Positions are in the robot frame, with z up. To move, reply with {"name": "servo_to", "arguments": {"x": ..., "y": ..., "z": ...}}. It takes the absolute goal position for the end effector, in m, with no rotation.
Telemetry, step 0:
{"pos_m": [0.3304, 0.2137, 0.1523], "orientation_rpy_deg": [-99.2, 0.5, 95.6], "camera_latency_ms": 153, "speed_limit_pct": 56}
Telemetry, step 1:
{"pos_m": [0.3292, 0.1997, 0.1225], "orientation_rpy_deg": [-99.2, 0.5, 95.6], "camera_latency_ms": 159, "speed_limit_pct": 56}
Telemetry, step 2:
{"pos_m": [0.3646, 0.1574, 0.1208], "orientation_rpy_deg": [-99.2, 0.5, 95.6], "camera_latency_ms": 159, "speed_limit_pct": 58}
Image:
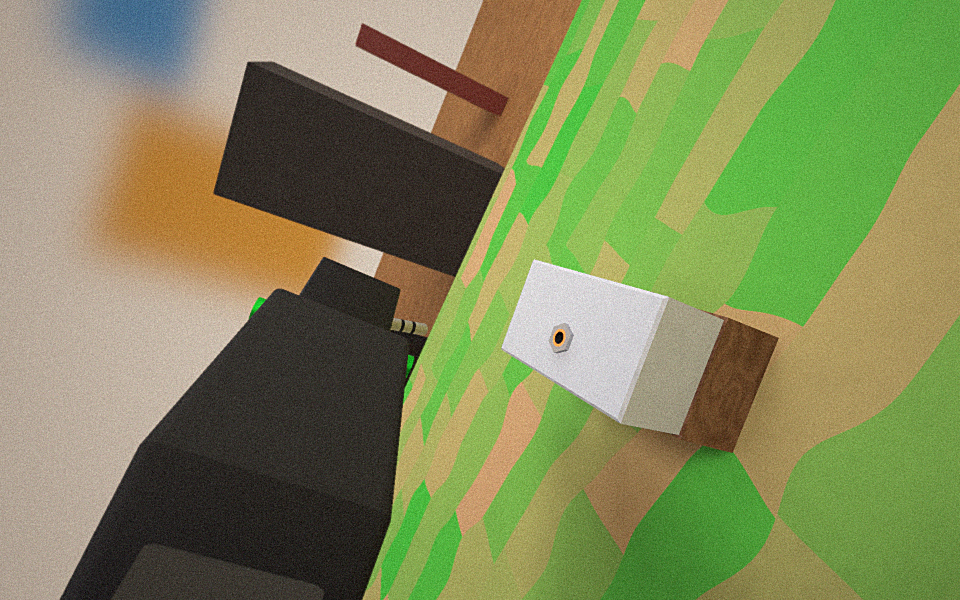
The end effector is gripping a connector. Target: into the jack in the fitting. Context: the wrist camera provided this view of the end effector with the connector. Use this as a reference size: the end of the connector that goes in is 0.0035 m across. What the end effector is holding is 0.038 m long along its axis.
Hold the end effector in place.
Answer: {"name": "servo_to", "arguments": {"x": 0.3646, "y": 0.1574, "z": 0.1208}}
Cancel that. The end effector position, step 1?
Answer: [0.3292, 0.1997, 0.1225]
